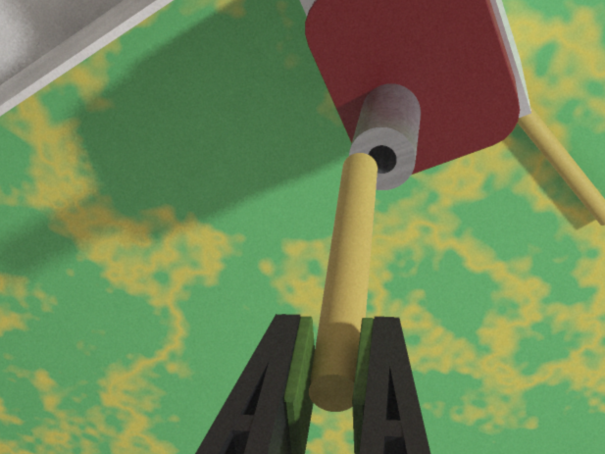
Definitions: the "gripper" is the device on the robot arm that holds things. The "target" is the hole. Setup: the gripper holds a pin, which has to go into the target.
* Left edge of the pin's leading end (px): [342, 165]
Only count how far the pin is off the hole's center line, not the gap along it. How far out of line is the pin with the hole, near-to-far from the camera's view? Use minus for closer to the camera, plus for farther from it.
-14.4 mm
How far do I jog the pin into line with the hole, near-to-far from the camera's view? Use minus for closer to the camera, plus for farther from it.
+14.4 mm
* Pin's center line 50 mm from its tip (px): [344, 305]
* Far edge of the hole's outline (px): [378, 173]
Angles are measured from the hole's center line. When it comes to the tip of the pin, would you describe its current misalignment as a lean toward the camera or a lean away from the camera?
Toward
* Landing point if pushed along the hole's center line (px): [375, 103]
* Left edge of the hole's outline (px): [367, 156]
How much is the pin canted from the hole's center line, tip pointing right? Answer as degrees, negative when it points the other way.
-3.2
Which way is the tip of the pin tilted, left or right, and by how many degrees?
Left, 3.2 degrees
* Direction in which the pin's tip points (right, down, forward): [0.07, -0.63, 0.77]
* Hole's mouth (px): [381, 159]
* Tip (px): [360, 168]
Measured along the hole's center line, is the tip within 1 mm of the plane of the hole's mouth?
No
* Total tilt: 4.2 degrees
